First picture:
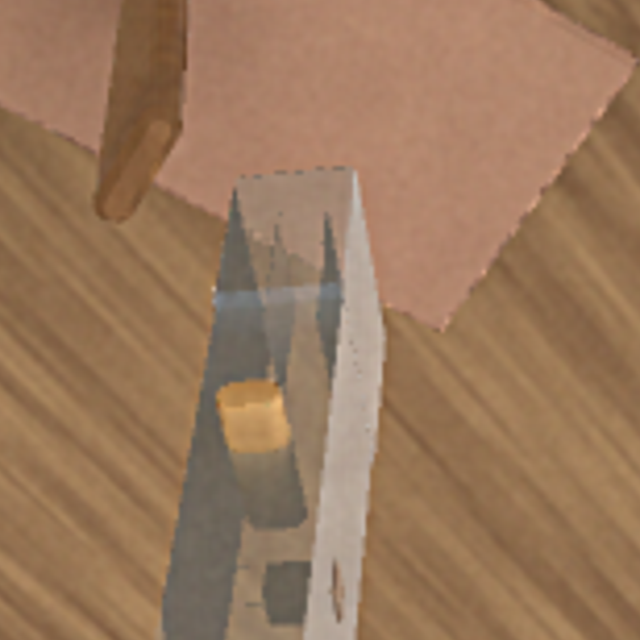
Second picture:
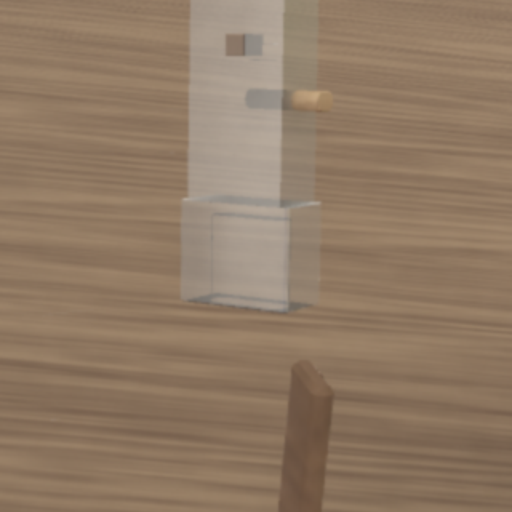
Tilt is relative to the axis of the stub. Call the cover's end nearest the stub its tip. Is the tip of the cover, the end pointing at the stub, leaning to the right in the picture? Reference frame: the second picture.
Yes
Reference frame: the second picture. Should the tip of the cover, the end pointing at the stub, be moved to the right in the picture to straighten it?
No
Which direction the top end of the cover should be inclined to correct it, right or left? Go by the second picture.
It should be inclined to the right.
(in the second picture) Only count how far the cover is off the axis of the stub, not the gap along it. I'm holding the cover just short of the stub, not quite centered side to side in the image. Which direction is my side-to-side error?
Leftward.
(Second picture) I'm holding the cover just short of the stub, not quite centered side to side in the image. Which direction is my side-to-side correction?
Rightward.
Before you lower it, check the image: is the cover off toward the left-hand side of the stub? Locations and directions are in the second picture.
Yes
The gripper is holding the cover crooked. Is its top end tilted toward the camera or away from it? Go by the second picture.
away
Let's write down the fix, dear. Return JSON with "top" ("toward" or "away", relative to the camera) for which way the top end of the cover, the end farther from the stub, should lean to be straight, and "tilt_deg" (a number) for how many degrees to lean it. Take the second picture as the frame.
{"top": "toward", "tilt_deg": 12}
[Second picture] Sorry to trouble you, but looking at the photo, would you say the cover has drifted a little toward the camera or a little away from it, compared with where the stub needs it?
toward
